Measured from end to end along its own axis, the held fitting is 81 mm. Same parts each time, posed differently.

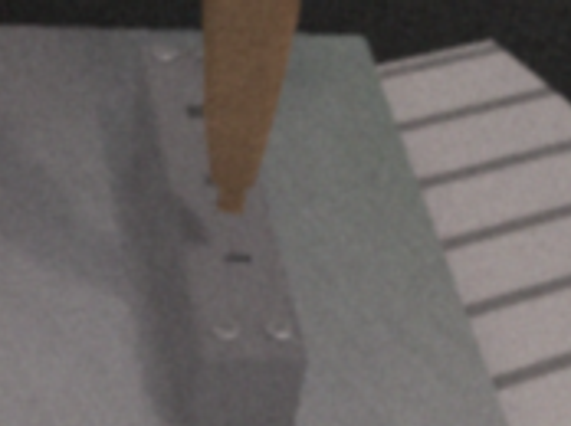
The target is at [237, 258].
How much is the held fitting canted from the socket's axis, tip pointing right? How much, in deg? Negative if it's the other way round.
2.0
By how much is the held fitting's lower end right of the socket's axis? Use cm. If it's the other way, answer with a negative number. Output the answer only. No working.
-0.3
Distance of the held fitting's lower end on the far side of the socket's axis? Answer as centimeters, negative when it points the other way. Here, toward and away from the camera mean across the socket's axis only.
0.0
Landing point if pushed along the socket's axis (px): [223, 257]
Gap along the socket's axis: 0.9 cm

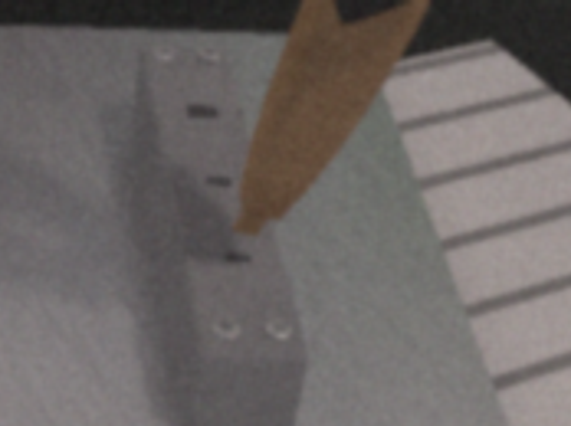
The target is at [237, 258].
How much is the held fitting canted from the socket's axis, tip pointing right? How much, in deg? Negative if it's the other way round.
-15.4
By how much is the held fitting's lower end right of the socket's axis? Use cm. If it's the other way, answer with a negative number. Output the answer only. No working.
0.1
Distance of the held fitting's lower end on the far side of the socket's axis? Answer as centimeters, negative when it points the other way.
-0.3
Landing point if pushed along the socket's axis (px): [239, 269]
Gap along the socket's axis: 0.8 cm

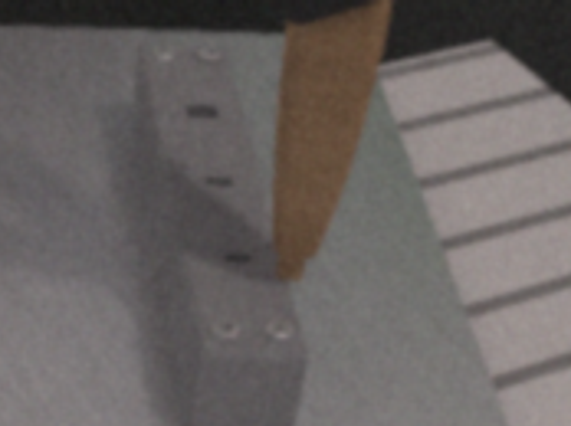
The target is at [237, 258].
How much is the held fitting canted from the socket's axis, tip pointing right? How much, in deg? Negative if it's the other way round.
0.0
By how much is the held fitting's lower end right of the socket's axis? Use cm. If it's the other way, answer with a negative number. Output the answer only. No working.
1.0
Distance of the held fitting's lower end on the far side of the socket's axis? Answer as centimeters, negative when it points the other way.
-0.5
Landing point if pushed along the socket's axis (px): [287, 284]
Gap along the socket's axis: 0.1 cm

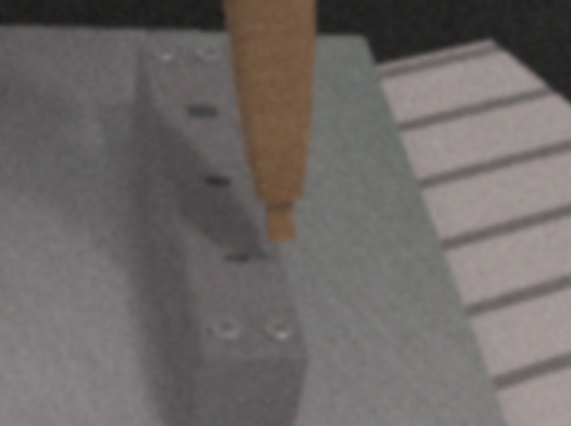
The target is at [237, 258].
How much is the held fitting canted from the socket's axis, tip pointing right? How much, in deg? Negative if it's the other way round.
13.2
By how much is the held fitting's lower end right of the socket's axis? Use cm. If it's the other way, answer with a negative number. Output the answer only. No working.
0.7
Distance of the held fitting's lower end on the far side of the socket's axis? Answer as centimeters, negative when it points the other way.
-0.2
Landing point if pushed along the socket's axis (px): [275, 269]
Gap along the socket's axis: 0.6 cm

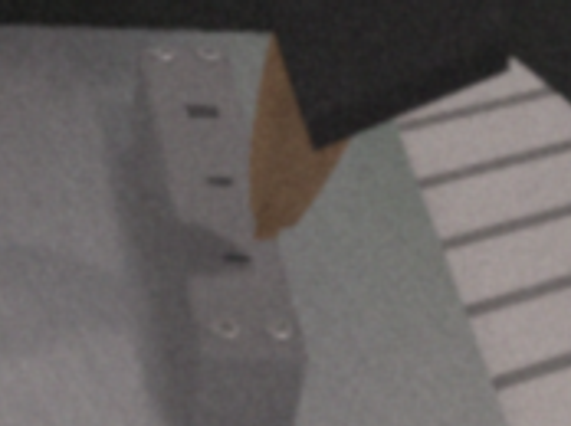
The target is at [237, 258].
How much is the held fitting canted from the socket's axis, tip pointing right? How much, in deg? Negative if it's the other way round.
-5.3
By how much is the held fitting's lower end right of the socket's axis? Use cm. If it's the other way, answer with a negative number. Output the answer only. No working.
0.4
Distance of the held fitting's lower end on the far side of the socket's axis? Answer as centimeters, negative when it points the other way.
-0.3
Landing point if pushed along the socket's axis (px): [259, 273]
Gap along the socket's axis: 0.8 cm

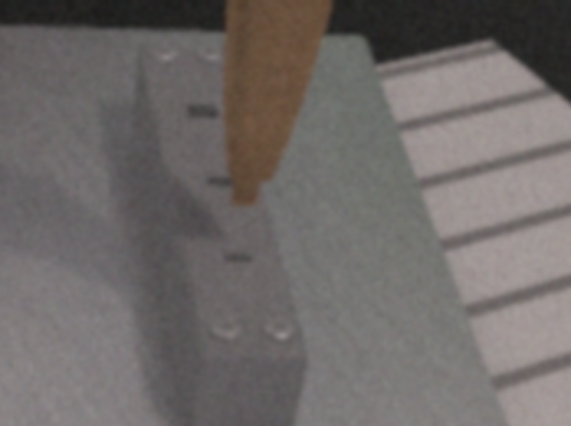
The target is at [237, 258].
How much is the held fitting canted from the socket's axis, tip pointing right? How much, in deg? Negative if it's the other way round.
-0.9
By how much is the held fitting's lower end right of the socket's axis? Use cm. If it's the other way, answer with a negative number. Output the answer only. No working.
0.0
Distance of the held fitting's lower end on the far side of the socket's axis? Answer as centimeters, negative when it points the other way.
0.2
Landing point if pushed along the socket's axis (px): [236, 251]
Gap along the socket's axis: 1.0 cm

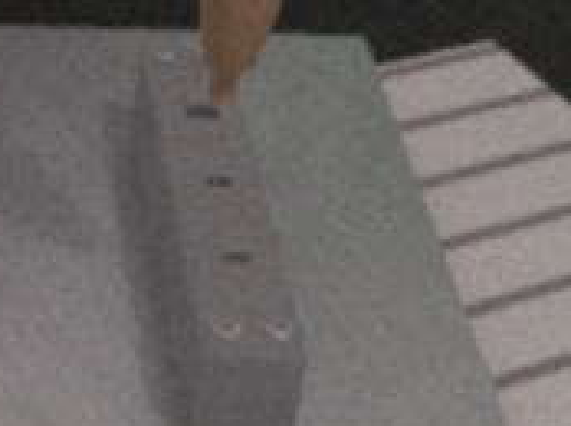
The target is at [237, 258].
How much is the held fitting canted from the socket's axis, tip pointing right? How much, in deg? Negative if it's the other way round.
-2.3
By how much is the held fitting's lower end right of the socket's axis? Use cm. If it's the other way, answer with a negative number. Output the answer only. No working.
-0.7
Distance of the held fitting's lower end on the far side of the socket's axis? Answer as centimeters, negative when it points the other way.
0.6
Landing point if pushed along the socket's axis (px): [203, 233]
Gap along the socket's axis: 2.6 cm

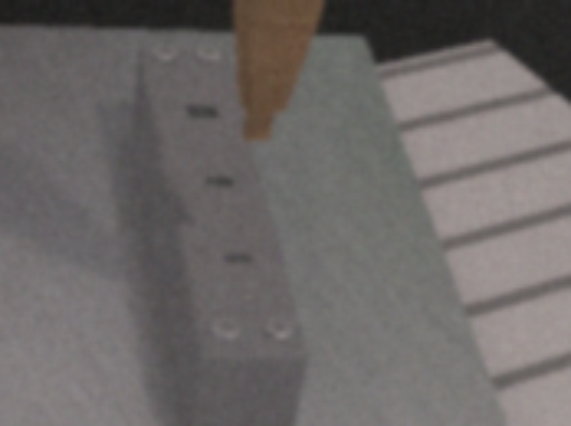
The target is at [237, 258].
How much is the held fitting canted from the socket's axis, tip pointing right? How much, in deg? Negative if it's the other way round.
0.0
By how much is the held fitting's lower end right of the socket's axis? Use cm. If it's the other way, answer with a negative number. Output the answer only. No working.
0.0
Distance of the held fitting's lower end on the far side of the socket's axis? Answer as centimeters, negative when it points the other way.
0.0
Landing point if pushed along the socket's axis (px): [237, 258]
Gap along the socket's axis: 2.3 cm
